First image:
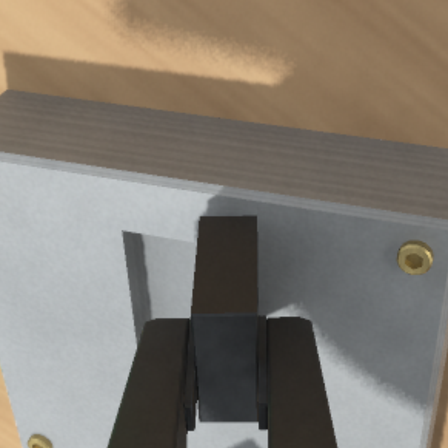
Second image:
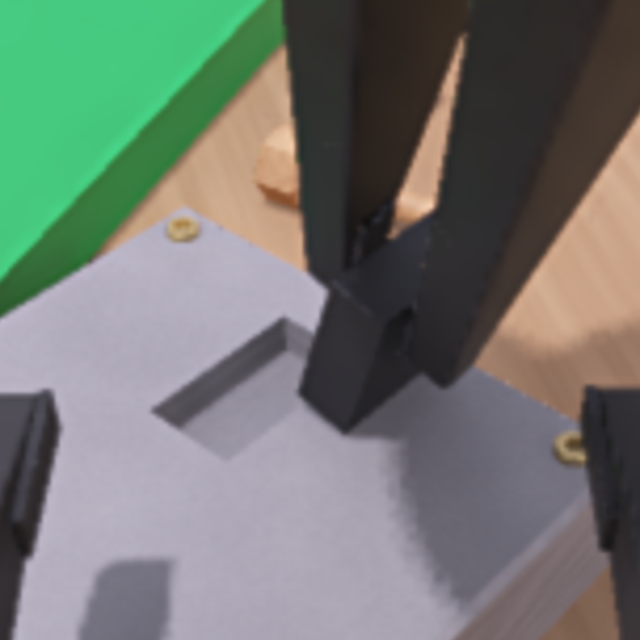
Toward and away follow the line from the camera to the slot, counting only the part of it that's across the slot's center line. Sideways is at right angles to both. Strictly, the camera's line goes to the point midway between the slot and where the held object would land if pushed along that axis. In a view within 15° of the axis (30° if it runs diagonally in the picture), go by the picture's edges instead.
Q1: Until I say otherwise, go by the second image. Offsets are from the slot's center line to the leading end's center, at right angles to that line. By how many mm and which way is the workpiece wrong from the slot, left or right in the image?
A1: 14.0 mm right
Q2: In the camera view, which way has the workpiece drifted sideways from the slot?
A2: To the right
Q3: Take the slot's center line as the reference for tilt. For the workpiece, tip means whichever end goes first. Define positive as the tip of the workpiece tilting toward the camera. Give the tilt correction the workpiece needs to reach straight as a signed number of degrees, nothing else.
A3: 13
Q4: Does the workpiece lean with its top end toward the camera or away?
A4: toward
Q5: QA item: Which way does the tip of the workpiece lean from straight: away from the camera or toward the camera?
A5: The tip leans 13° away from the camera.
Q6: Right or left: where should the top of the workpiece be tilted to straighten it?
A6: left
